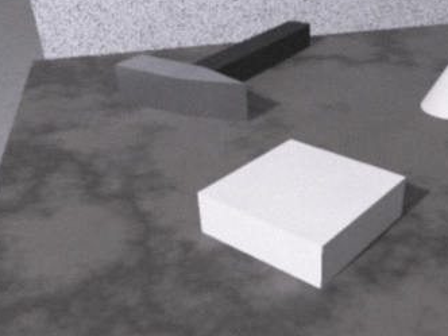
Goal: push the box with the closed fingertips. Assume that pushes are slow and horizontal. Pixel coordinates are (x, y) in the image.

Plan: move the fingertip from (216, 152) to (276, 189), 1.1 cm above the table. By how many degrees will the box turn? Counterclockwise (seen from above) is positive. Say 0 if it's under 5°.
0

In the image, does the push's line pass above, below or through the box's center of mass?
Through it

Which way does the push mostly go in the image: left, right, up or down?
right
